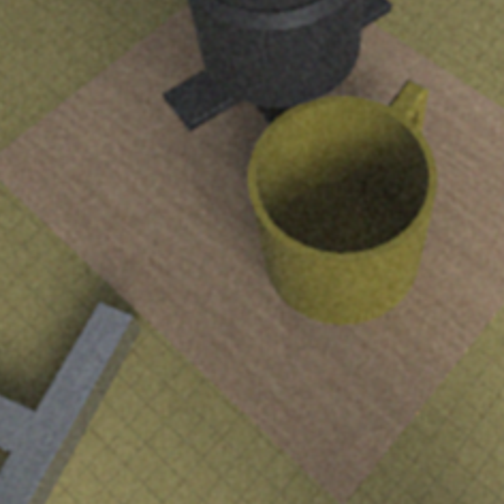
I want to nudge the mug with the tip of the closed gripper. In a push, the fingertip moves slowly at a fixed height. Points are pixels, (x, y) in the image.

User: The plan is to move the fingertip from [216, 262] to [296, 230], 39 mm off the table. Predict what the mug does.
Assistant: It slides along with almost no turn.

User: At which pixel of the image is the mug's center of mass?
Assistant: [348, 211]
